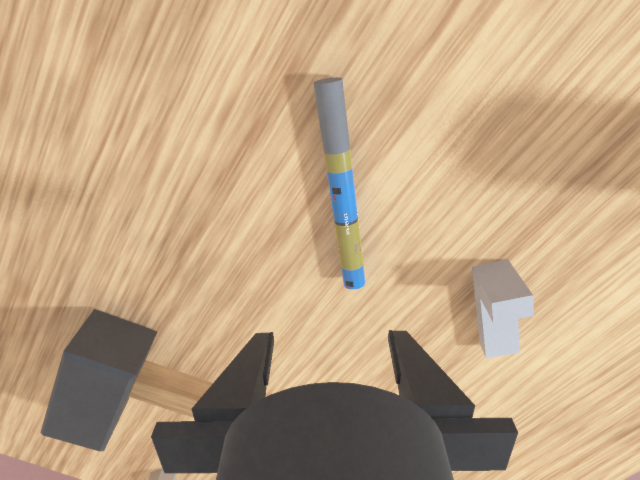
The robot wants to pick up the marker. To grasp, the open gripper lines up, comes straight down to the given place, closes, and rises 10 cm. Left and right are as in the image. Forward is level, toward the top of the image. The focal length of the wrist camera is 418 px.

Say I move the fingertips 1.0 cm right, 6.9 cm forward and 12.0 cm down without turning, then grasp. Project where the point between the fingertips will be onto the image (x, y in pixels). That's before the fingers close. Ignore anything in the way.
[347, 100]

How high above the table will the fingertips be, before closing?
0.4 cm

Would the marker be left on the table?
No

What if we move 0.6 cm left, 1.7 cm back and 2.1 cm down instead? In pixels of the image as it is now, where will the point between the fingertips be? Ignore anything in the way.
[317, 330]

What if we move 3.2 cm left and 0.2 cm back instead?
[253, 339]

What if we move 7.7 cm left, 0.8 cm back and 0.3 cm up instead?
[145, 354]
